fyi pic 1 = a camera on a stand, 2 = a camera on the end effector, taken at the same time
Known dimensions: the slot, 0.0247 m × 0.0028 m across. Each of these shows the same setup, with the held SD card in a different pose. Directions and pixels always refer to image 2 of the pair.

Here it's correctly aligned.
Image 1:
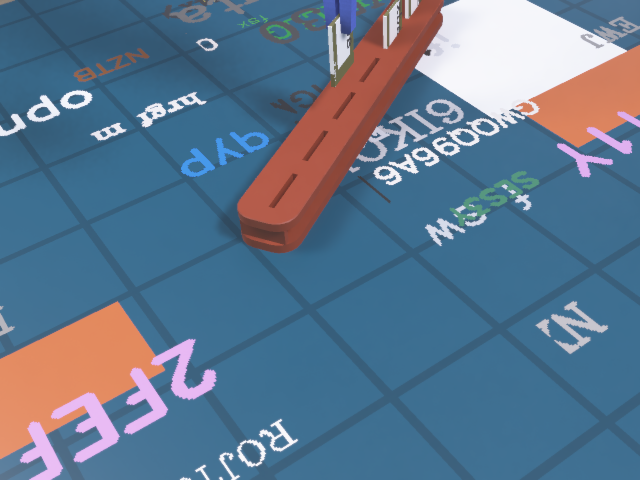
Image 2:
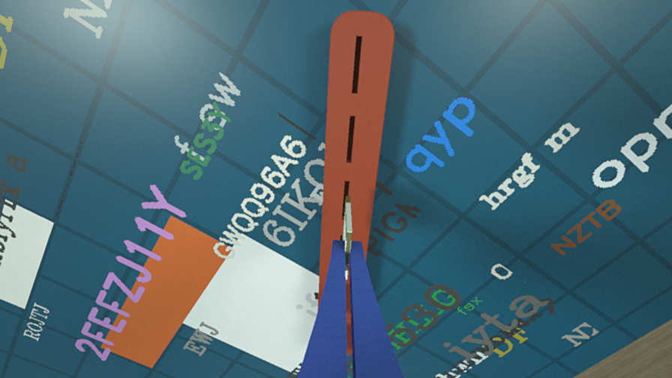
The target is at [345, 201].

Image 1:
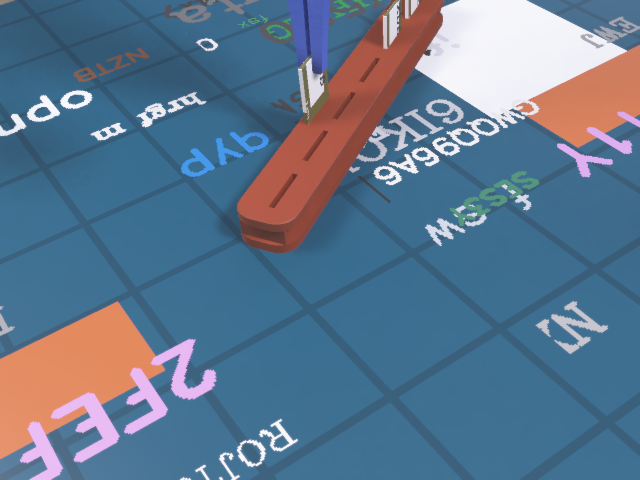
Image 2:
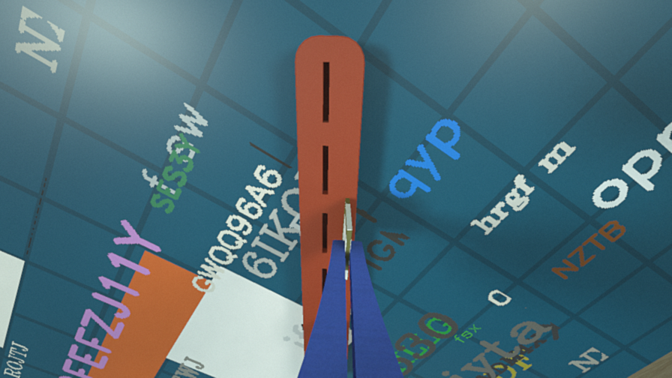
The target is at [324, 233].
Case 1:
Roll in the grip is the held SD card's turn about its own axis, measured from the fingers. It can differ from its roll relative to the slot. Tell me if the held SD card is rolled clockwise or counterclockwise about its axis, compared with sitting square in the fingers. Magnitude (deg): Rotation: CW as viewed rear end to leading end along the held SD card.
0°
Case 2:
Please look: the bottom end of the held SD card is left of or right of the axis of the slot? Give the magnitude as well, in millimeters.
right, 10.5 mm
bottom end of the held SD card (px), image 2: [345, 219]
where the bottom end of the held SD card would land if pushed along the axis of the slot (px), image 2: [345, 218]

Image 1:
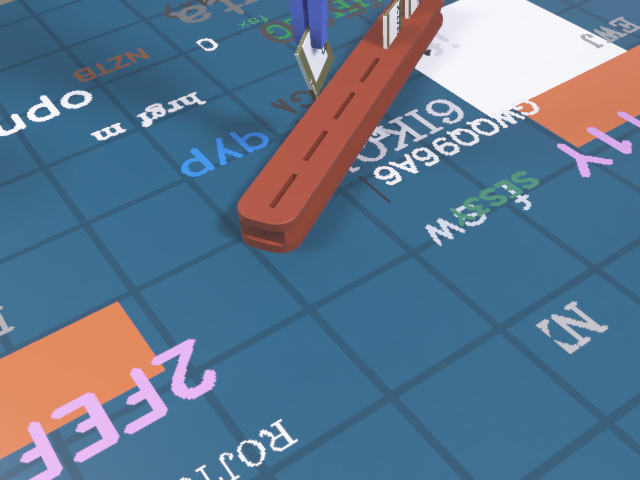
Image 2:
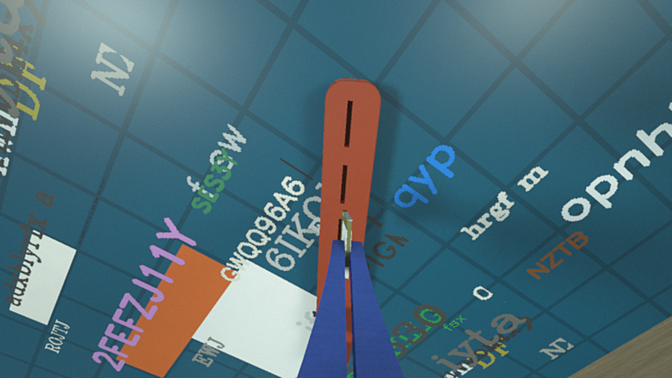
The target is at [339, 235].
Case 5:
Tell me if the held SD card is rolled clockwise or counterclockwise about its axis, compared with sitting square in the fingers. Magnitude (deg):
0°
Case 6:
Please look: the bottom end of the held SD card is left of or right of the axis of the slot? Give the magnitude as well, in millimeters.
right, 1.9 mm
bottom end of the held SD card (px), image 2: [343, 233]
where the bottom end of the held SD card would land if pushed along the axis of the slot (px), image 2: [342, 207]

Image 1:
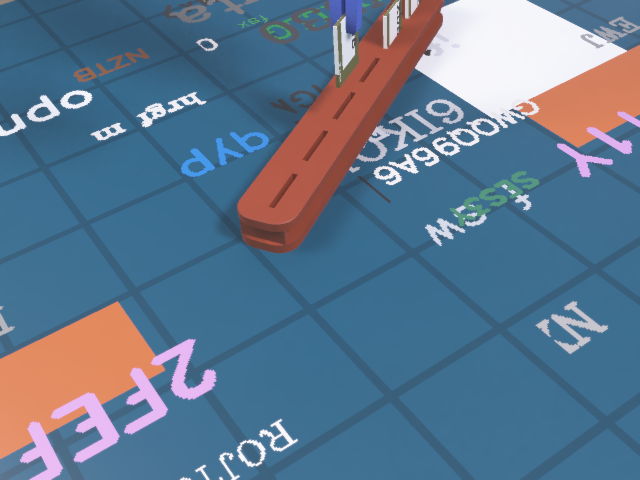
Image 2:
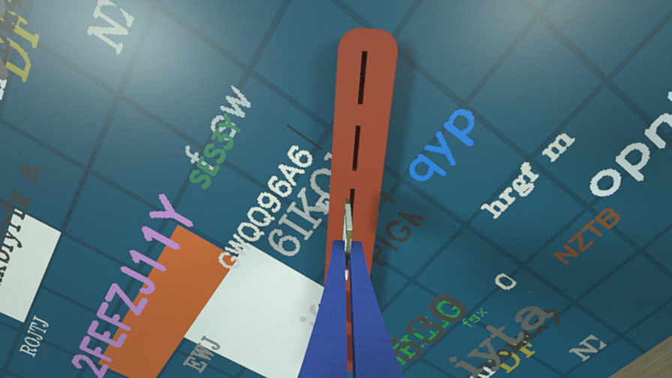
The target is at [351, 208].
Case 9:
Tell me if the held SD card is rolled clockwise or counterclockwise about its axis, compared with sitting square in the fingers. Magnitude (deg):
0°
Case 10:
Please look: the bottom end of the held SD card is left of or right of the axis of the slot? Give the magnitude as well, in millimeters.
left, 3.3 mm
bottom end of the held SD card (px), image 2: [345, 220]
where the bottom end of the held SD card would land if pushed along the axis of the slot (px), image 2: [345, 204]

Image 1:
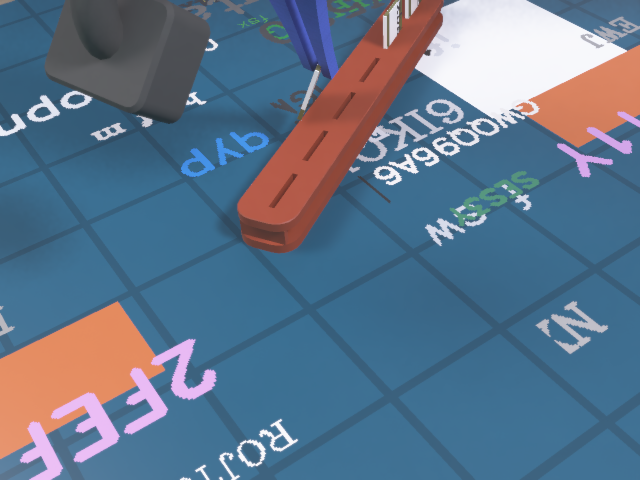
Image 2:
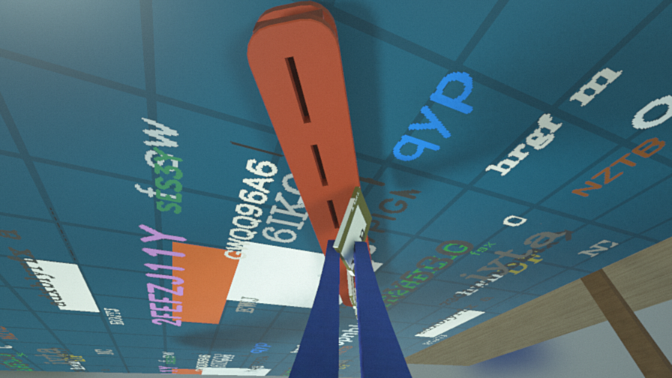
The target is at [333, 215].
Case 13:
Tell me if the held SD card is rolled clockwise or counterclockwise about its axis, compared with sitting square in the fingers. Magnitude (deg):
counterclockwise, 23°
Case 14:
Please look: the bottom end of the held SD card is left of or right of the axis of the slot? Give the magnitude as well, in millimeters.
right, 15.8 mm
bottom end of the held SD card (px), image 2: [364, 202]
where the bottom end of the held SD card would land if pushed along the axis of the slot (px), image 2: [363, 197]

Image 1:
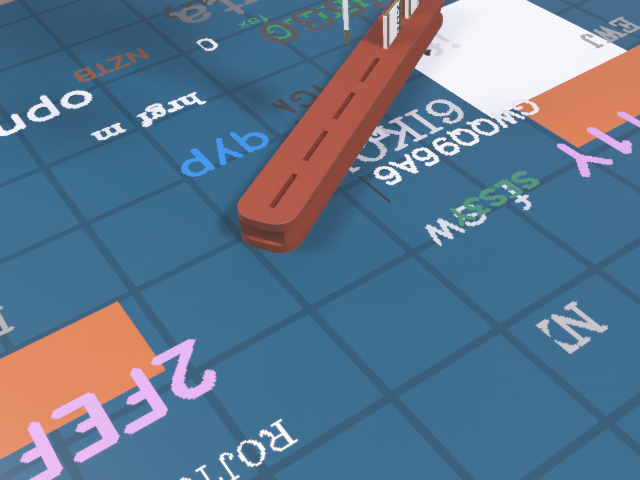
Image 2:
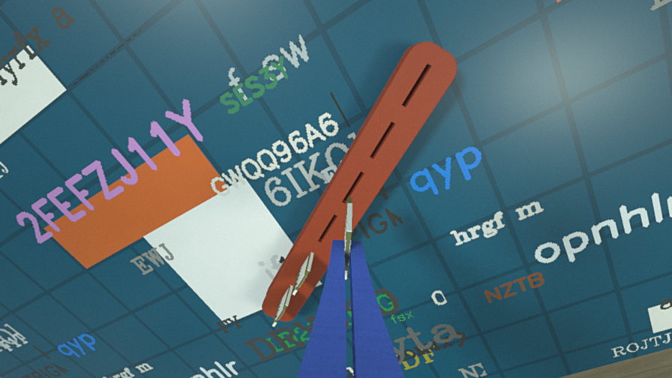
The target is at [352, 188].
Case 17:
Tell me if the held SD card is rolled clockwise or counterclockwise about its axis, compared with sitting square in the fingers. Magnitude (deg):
0°
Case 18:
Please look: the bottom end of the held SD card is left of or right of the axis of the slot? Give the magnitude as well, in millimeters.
left, 2.3 mm
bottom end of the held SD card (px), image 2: [348, 218]
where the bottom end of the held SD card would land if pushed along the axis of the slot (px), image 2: [349, 186]
